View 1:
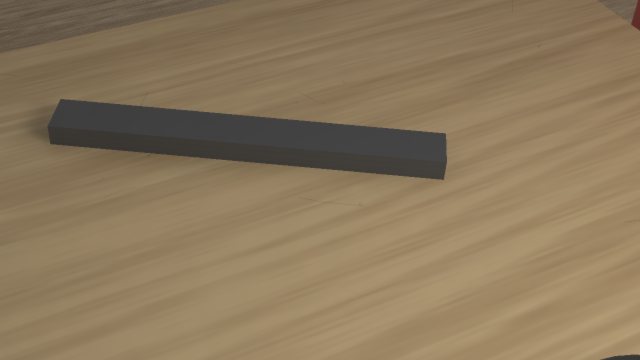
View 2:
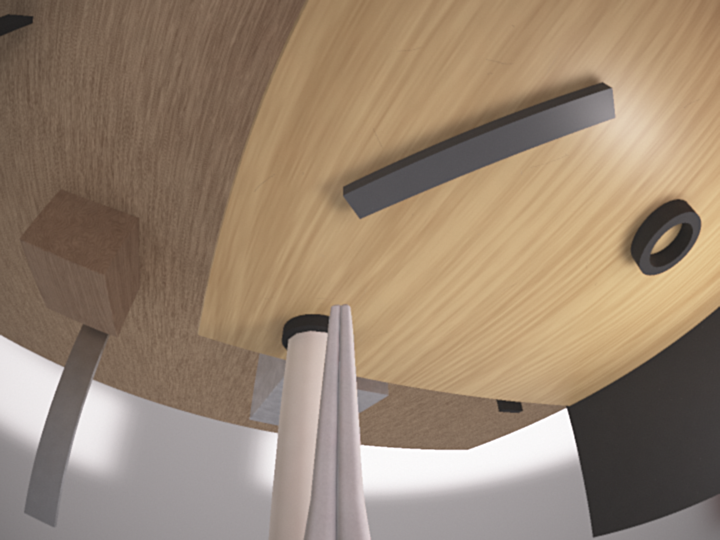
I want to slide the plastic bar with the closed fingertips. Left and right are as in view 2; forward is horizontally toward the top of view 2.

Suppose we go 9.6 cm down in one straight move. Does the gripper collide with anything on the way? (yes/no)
no
